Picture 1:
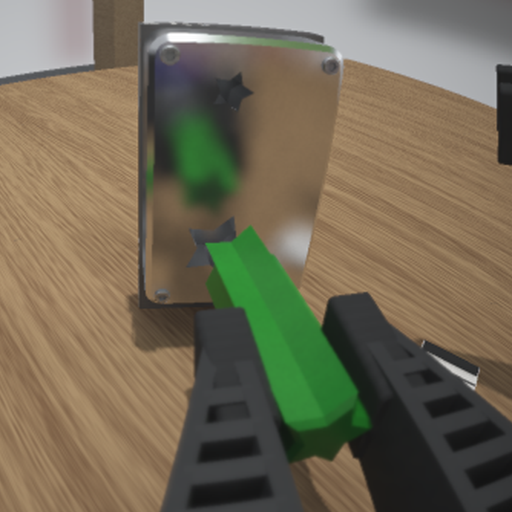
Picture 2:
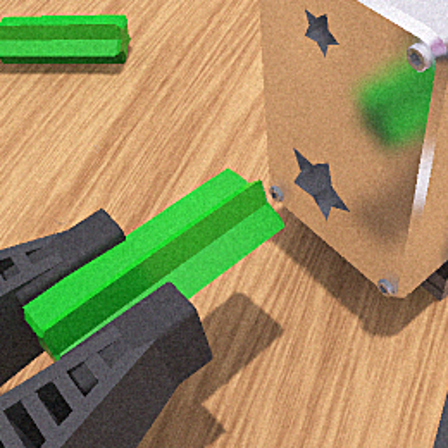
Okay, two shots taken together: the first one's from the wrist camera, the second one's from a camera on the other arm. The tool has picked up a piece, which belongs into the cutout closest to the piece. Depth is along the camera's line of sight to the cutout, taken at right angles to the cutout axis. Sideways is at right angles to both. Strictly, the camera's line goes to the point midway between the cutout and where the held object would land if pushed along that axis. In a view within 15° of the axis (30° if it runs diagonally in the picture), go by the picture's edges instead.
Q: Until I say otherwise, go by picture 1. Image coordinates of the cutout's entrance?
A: (218, 248)

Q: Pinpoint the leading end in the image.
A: (235, 257)

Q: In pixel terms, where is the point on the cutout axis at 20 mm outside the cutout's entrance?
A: (231, 285)

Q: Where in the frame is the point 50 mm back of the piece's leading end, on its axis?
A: (306, 393)

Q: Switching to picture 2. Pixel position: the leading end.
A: (257, 201)

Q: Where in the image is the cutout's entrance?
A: (317, 185)

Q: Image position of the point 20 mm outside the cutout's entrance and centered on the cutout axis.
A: (259, 225)

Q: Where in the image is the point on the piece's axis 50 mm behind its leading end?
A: (89, 321)

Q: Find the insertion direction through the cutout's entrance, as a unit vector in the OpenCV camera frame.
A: [0.70, -0.51, 0.50]

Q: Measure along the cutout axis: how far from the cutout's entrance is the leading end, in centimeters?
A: 1.99 cm

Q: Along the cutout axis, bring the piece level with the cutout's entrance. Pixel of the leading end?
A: (318, 160)

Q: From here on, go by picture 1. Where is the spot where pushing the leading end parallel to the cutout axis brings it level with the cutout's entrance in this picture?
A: (221, 221)

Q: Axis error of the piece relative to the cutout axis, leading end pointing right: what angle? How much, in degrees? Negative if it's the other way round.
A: -4

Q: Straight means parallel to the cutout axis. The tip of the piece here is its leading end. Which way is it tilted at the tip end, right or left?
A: left

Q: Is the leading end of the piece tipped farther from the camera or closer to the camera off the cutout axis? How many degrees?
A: farther, 1°

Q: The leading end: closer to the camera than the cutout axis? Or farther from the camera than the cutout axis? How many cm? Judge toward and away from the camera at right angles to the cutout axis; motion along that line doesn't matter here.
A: closer, 0.87 cm

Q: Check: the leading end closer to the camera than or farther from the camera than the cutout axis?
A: closer

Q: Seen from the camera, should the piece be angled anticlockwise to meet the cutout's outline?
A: No

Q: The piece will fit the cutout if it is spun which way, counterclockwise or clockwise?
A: clockwise

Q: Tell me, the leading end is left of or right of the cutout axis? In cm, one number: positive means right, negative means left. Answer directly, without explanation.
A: 0.38

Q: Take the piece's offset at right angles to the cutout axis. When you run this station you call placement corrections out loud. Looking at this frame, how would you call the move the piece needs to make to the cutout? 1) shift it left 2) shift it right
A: 1

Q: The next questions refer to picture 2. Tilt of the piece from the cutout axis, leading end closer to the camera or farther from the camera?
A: farther

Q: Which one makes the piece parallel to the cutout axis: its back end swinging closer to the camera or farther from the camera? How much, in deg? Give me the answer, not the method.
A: farther, 4°

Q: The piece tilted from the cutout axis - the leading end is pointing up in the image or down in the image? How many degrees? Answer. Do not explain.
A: up, 1°
